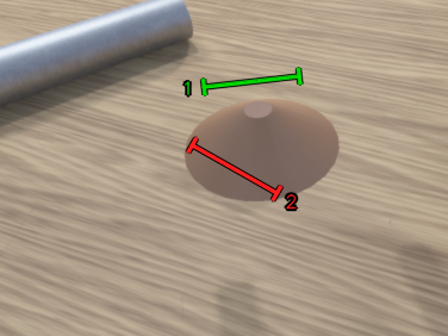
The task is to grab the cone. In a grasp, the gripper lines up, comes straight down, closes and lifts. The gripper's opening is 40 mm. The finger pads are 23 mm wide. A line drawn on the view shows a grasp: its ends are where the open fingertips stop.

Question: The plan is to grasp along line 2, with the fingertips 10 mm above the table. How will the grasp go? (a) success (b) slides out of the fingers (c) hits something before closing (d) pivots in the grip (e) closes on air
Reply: b
